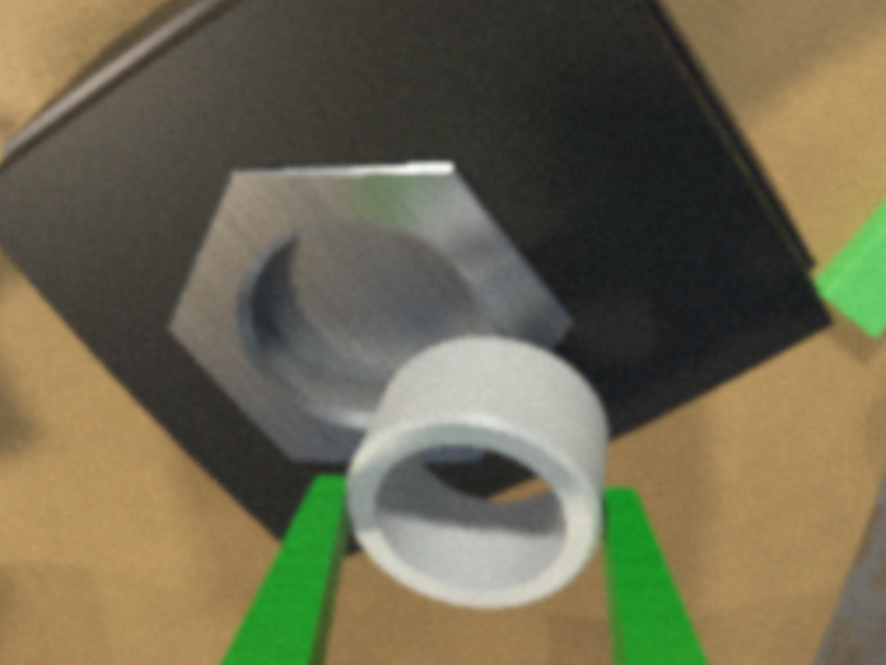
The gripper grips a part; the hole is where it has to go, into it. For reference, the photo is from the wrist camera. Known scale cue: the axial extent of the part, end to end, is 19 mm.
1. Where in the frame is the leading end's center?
(492, 435)
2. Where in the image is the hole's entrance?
(362, 331)
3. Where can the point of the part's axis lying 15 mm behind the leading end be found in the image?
(475, 500)
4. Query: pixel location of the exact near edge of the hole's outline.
(371, 231)
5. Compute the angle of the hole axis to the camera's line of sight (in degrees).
36°
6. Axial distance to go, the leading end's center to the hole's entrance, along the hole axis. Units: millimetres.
16.7 mm
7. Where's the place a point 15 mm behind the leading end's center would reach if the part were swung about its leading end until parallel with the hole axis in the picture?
(490, 511)
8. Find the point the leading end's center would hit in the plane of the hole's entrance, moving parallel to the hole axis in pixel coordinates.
(494, 364)
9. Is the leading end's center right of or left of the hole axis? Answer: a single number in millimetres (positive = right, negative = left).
20.2
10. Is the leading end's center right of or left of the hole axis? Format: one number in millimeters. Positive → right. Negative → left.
20.2
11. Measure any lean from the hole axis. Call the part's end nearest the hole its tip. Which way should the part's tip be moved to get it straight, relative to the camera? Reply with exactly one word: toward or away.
toward
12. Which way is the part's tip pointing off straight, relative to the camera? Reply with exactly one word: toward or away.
away
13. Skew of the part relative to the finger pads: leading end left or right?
Right
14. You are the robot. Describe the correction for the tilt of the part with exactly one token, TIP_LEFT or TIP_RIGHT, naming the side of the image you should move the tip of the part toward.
TIP_LEFT
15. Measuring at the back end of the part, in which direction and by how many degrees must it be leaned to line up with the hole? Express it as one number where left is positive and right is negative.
-8°
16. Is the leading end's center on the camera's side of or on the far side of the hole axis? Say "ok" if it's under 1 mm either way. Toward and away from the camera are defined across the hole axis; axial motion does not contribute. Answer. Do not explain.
Far side
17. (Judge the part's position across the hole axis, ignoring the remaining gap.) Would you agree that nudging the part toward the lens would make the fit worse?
No
